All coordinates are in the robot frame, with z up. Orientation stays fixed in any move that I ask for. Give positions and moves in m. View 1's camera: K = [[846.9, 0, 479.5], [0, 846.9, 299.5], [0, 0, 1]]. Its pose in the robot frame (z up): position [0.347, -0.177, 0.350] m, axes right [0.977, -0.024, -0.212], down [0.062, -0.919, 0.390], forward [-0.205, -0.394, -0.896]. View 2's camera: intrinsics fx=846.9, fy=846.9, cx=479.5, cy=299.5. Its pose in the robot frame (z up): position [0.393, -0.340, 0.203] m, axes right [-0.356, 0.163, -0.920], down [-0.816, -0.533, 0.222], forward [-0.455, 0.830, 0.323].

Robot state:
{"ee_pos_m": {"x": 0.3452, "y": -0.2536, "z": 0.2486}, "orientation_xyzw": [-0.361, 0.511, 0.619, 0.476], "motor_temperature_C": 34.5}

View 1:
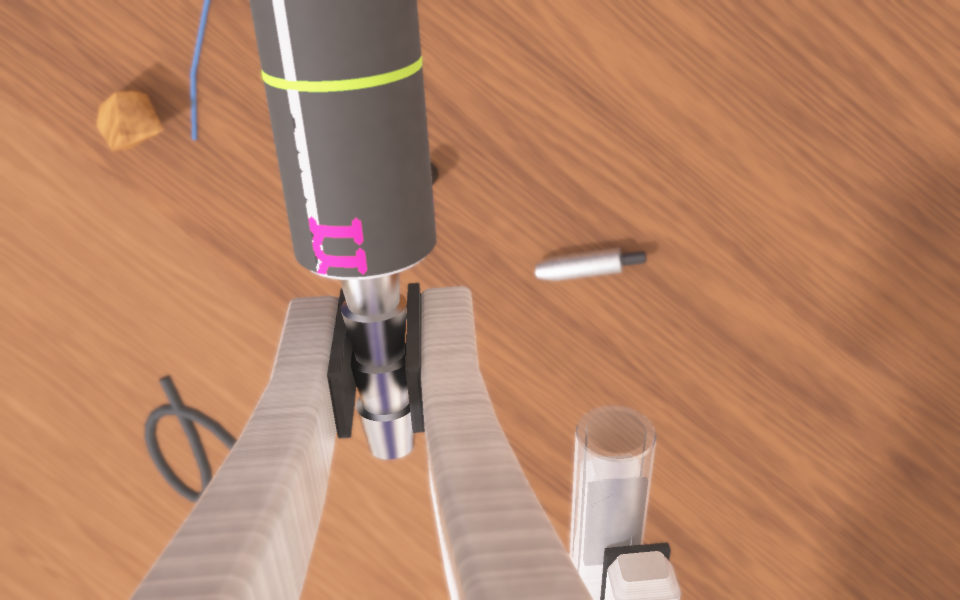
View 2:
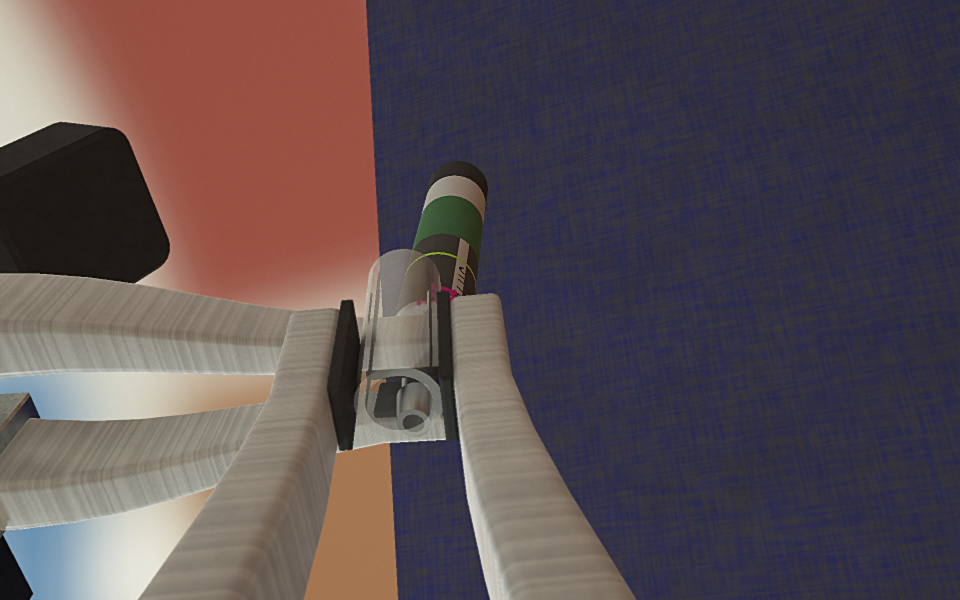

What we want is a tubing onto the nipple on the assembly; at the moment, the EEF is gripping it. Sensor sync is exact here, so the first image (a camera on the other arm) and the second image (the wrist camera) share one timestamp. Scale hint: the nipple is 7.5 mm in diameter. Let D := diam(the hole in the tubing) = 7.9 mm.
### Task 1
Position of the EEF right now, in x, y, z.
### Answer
{"x": 0.3452, "y": -0.2536, "z": 0.2486}
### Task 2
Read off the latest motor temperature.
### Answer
34.5 C
